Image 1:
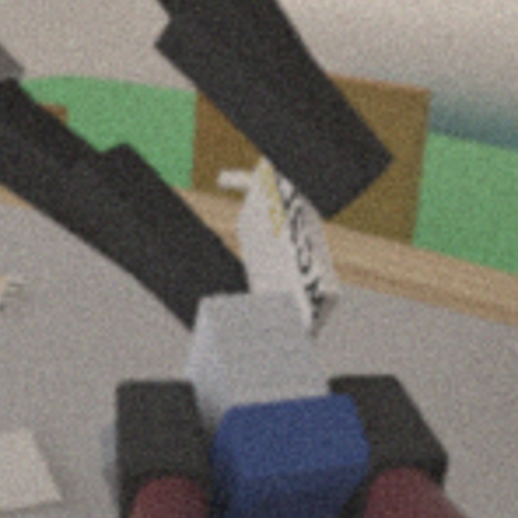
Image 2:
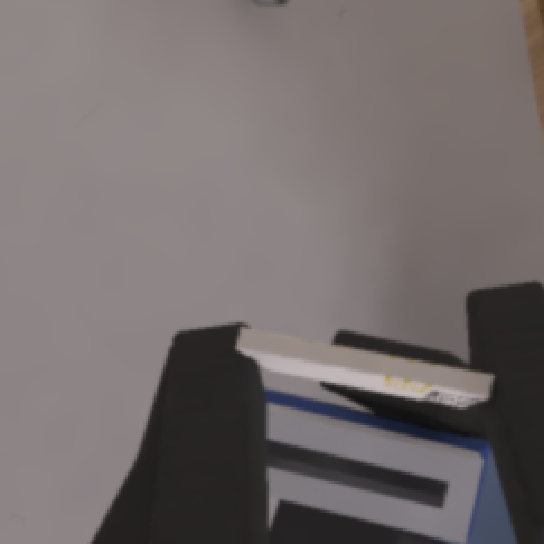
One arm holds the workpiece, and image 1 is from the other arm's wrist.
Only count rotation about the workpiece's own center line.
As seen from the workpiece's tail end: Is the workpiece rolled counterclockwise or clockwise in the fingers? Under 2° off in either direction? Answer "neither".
clockwise
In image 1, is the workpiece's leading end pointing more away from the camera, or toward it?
toward
